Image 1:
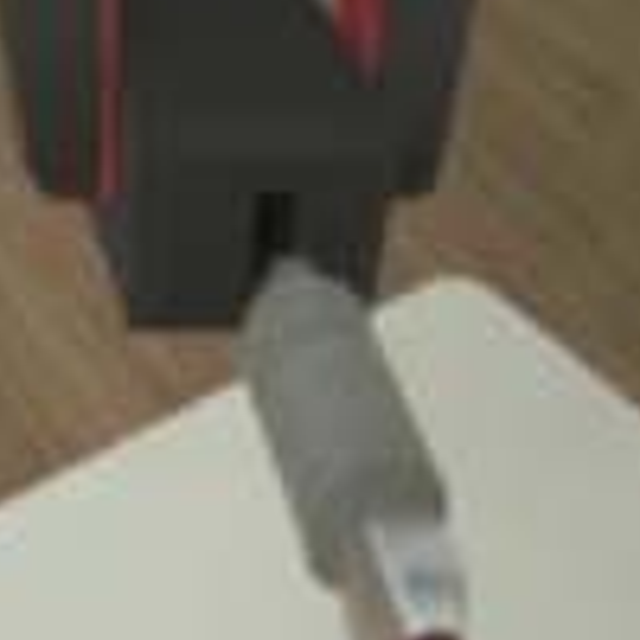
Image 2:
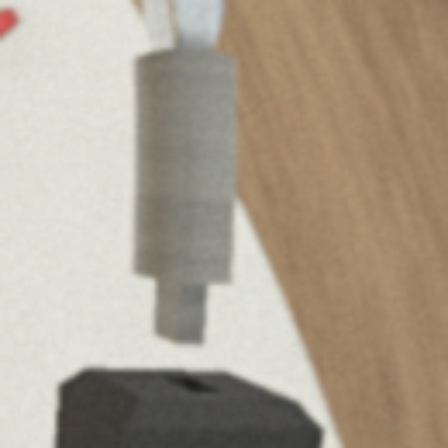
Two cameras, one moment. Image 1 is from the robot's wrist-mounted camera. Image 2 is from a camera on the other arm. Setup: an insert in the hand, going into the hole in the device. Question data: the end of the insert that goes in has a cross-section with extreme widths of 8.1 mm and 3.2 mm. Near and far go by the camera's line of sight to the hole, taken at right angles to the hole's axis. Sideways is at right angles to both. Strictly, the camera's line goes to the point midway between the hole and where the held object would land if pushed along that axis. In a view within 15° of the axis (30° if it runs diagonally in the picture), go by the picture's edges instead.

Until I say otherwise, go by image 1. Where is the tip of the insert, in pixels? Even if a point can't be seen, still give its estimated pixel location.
(281, 295)
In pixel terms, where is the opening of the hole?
(273, 235)
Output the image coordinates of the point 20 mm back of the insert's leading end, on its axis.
(341, 437)
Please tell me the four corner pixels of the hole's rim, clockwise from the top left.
(258, 192), (299, 192), (288, 276), (247, 276)
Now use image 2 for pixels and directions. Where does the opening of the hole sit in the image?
(189, 384)
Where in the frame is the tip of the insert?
(177, 340)
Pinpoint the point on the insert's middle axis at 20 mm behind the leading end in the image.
(184, 158)
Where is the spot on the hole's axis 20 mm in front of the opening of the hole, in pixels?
(199, 196)
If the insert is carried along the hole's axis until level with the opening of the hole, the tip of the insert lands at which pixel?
(174, 377)
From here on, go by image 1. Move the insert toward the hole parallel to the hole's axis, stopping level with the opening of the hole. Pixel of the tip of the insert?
(270, 270)
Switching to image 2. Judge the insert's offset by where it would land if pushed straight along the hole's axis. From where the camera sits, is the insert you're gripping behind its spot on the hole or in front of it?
Behind
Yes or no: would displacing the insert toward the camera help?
Yes
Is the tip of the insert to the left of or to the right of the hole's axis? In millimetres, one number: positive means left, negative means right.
+1.7
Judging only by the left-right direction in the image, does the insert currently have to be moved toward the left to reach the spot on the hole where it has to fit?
No
